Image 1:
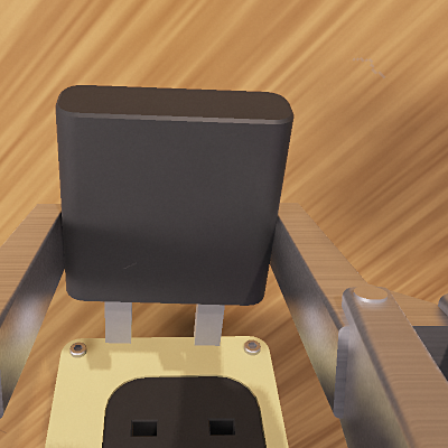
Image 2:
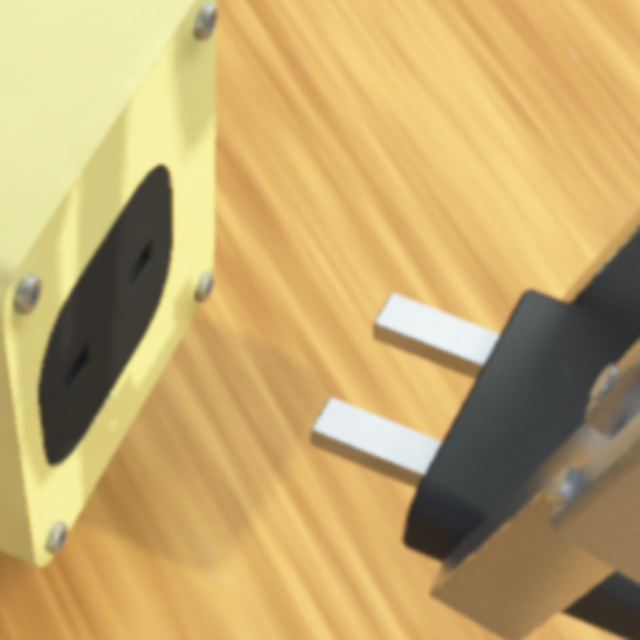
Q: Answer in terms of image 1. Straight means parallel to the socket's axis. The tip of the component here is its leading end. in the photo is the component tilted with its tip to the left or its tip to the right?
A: left

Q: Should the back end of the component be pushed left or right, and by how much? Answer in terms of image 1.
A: Left, 2°

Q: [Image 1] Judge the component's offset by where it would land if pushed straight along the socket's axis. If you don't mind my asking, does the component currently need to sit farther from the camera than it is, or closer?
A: farther

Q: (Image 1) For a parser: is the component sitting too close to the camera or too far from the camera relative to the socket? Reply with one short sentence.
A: It is too close to the camera.

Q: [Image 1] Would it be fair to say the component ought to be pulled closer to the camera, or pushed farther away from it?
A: pushed

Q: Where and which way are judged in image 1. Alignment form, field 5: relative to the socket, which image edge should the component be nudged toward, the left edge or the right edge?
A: Right edge

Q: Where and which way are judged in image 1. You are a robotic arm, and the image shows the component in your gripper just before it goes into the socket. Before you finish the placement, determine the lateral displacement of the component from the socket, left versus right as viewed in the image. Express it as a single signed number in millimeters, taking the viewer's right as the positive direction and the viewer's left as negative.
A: -5.6 mm
